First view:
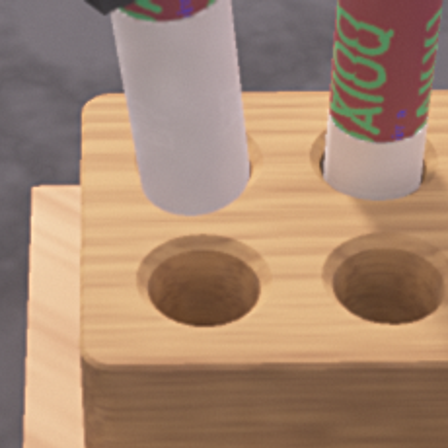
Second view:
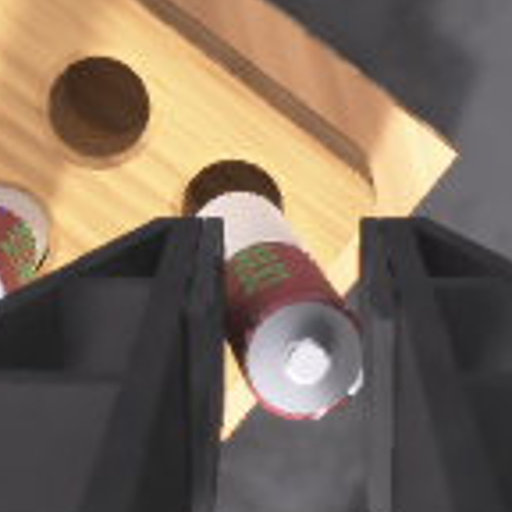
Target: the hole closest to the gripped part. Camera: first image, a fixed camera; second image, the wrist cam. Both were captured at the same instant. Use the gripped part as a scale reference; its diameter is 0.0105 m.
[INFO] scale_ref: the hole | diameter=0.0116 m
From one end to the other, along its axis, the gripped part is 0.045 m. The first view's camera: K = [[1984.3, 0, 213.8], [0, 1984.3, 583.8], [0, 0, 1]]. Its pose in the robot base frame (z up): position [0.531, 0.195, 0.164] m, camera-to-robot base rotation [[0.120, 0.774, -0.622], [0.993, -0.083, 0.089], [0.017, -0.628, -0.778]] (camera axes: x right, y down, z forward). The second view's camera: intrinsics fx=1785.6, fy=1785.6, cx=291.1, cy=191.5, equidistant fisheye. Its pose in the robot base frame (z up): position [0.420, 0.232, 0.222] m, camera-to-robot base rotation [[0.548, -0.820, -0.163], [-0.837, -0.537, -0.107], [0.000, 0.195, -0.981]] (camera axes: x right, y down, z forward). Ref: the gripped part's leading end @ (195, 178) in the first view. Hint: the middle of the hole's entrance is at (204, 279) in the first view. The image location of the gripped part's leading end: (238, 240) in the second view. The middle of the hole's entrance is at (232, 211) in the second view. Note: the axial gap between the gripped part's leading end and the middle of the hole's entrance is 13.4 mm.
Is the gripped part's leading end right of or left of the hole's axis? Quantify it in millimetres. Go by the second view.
1.1 mm right
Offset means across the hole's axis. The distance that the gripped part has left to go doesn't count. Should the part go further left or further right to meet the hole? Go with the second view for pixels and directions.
left
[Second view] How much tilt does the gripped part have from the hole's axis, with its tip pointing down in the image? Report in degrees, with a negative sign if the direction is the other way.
0
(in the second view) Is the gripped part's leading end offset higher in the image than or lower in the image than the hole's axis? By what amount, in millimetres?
0.3 mm lower
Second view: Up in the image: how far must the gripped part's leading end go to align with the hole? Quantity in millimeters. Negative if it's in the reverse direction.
0.3
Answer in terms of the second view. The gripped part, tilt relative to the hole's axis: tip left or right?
left
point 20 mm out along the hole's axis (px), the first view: (207, 119)
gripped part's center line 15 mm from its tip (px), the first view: (178, 58)
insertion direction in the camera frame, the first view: [-0.02, 0.63, 0.78]
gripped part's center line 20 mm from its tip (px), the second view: (264, 286)
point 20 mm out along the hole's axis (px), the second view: (225, 252)
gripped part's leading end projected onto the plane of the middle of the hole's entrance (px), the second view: (242, 213)
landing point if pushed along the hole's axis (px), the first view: (194, 283)
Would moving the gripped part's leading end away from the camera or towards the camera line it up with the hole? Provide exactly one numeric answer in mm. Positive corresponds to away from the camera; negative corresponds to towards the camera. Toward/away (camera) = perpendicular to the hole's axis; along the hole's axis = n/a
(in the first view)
0.5
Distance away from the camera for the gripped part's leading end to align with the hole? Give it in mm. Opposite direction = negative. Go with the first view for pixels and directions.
0.5
